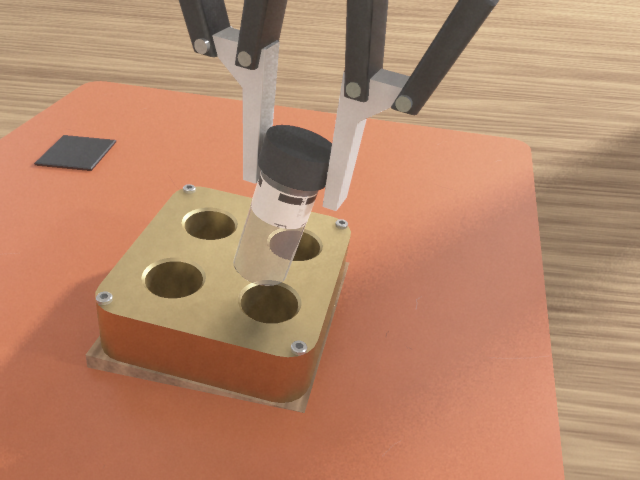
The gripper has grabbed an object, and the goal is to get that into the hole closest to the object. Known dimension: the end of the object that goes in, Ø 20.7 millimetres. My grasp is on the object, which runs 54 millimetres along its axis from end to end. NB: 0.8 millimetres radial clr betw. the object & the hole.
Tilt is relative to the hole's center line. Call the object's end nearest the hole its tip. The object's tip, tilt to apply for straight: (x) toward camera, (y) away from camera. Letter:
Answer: y

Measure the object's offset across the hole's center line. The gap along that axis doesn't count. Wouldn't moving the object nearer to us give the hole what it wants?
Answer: Yes

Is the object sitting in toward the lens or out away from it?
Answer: out

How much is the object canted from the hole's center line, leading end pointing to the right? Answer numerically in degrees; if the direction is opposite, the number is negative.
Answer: -11

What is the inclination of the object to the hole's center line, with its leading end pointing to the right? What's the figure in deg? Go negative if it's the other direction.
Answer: -11

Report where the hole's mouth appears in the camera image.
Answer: (269, 300)

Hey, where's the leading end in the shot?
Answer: (259, 269)

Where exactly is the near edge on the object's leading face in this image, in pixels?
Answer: (258, 284)

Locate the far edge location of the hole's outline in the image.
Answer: (271, 282)

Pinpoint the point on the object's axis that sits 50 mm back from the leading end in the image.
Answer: (299, 153)

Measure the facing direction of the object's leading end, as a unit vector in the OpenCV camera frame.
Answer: [-0.32, 0.80, 0.52]

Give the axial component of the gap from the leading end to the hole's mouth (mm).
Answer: 13.4 mm

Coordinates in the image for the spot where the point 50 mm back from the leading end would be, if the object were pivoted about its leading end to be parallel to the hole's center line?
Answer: (269, 151)

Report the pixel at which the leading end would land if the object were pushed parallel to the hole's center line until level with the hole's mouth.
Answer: (257, 295)

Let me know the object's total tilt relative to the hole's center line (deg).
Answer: 12°
